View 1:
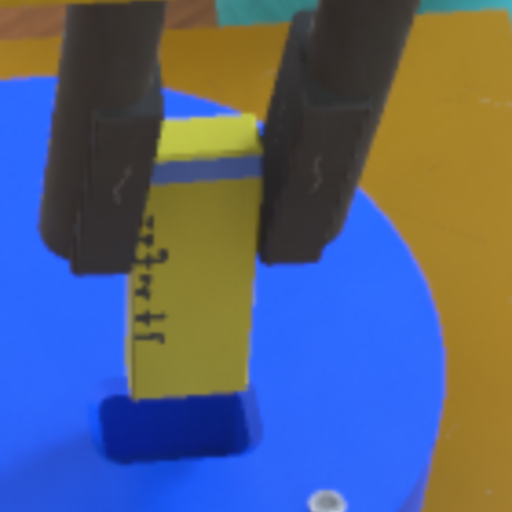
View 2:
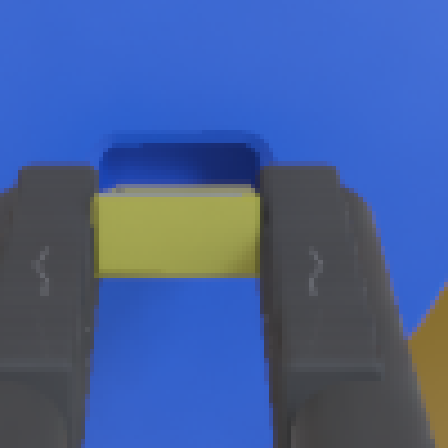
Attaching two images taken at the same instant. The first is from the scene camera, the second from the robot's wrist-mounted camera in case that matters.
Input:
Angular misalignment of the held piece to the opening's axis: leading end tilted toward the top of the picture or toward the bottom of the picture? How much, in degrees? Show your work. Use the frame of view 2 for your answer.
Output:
Leading end at (185, 218)
30 mm back along its center line: (179, 230)
If it were straight, that would be at (185, 257)
The difference has a component of 27.4 px toward the top of the picture
At about 9.74 px/mm, that's 27.4 / 9.74 = 2.8 mm
Its rear end leans asin(2.8 / 30) = 5° that way, so its leading end points toward the bottom of the picture
Final answer: down, 5°
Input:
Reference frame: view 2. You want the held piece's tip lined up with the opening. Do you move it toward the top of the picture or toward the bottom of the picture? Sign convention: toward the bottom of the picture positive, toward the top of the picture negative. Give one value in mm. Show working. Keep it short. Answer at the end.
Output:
Leading end at (185, 218), opening at (180, 194)
Gap along the axis ≈ 10.1 mm
Pushed straight in, it lands at (185, 207)
Its miss has a component of 12.8 px toward the bottom of the picture
Scale that way ≈ 7.9 px/mm
Offset = 12.8 / 7.9 = 1.6 mm
Final answer: -1.6
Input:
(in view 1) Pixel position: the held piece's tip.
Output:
(185, 378)
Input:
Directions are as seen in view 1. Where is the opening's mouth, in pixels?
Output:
(174, 417)
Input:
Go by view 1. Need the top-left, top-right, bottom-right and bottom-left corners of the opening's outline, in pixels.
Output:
(95, 388), (240, 377), (254, 446), (107, 457)
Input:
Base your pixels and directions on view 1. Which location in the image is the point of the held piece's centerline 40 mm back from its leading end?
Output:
(196, 150)
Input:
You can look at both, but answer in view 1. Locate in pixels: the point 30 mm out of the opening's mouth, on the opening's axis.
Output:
(189, 270)
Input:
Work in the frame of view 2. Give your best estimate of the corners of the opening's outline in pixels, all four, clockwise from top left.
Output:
(98, 146), (261, 144), (262, 242), (99, 245)
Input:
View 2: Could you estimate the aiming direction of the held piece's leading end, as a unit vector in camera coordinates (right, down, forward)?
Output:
[0.02, 0.09, 1.00]
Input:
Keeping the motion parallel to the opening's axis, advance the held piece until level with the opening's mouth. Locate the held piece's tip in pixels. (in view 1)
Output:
(180, 425)
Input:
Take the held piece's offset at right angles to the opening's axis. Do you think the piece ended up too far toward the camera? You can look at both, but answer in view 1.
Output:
Yes
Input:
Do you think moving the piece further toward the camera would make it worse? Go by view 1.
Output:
Yes
